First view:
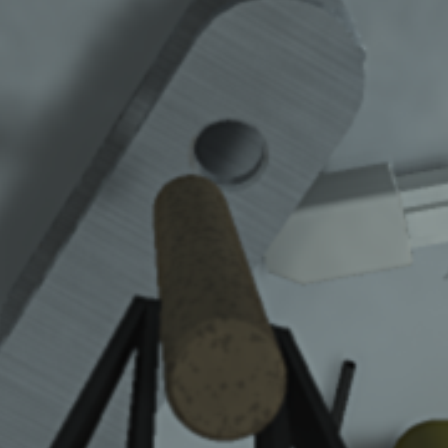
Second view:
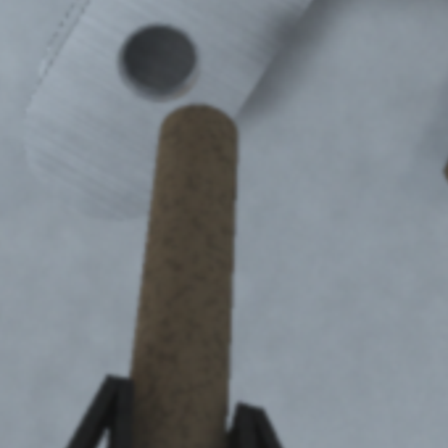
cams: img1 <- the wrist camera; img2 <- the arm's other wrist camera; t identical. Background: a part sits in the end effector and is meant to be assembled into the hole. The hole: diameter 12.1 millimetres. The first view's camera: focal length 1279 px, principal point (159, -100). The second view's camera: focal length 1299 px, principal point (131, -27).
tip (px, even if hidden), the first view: (190, 211)
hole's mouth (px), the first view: (228, 155)
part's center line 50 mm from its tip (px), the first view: (209, 306)
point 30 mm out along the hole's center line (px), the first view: (232, 239)
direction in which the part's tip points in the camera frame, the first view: [-0.02, 0.03, 1.00]
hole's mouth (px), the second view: (159, 63)
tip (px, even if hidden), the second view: (199, 132)
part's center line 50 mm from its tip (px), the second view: (177, 405)
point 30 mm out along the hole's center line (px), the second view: (154, 134)
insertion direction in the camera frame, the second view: [0.04, -0.27, 0.96]
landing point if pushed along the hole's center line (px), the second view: (198, 73)
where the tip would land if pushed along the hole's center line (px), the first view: (191, 144)
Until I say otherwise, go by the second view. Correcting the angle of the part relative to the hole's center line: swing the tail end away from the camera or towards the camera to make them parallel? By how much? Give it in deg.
towards, 15°
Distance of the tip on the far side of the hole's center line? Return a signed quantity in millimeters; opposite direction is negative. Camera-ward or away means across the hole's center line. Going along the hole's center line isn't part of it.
+2
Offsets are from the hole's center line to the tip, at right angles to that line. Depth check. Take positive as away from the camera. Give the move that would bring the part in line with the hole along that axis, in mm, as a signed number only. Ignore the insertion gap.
-2
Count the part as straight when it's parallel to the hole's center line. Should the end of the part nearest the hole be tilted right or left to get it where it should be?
left
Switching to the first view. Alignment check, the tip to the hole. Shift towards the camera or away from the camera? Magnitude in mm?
away, 2 mm
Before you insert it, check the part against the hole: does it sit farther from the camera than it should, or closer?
Closer
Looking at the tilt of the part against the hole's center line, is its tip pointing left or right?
left
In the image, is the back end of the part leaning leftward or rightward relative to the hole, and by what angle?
Rightward, 3°
